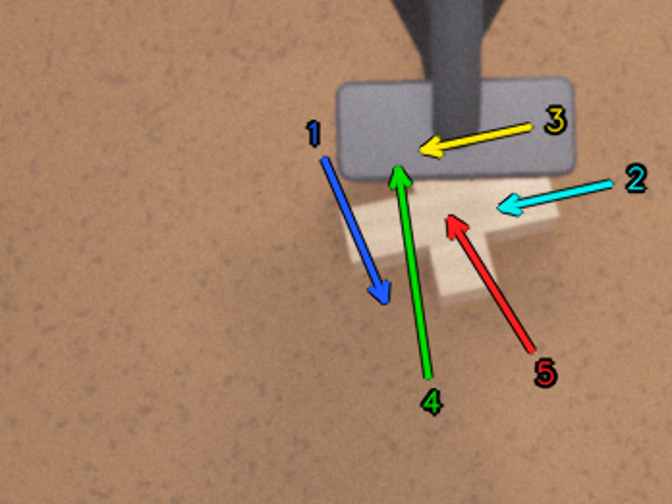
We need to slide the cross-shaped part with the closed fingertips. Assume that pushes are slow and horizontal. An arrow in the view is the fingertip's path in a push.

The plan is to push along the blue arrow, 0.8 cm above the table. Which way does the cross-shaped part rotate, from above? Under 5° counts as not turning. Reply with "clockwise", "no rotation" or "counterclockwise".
counterclockwise

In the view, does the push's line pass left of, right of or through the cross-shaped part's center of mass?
Left of it

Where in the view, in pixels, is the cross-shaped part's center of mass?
(449, 220)

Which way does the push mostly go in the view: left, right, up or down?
down
